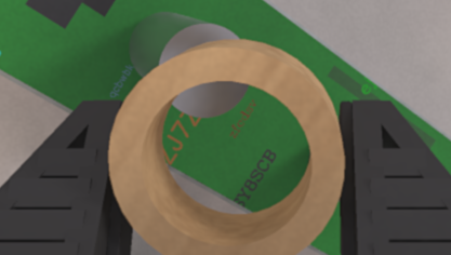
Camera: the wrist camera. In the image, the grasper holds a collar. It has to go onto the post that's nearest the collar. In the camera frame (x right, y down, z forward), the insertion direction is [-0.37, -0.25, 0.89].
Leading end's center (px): [237, 143]
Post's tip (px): [206, 71]
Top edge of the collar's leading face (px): [234, 39]
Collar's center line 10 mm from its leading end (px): [227, 163]
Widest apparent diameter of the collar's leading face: 207 px
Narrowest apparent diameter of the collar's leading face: 198 px
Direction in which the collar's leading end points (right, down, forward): [0.00, -0.25, 0.97]
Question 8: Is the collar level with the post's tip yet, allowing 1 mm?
No
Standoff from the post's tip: 15.8 mm
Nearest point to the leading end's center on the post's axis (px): [236, 88]
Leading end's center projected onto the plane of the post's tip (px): [207, 118]
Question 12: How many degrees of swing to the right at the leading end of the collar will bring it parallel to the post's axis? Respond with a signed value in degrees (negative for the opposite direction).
-22
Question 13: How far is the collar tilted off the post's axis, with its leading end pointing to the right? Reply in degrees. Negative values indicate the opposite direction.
22
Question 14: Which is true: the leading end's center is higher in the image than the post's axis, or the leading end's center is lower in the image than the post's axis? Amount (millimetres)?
Lower, 6.9 mm
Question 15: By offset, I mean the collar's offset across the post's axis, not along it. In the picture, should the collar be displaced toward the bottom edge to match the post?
No
